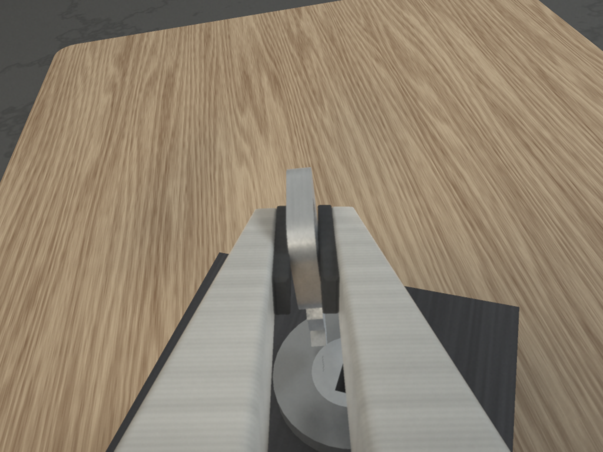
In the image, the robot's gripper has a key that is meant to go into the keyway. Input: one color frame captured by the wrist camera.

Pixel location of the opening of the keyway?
[350, 370]
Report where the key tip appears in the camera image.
[319, 340]
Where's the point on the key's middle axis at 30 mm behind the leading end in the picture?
[304, 231]
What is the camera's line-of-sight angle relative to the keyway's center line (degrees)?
30 degrees
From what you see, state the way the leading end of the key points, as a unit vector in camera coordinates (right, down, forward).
[0.10, 0.71, 0.70]
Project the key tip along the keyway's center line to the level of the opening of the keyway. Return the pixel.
[321, 349]
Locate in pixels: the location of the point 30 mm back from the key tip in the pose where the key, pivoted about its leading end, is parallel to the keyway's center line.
[304, 231]
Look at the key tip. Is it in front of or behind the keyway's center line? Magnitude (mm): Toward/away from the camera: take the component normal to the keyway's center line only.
behind, 5.1 mm
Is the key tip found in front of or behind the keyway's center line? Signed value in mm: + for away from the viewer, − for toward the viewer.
5.1
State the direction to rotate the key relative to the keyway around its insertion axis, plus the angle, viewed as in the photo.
clockwise, 19°
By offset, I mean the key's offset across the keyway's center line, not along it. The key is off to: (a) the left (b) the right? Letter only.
a
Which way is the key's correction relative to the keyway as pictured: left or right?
Right
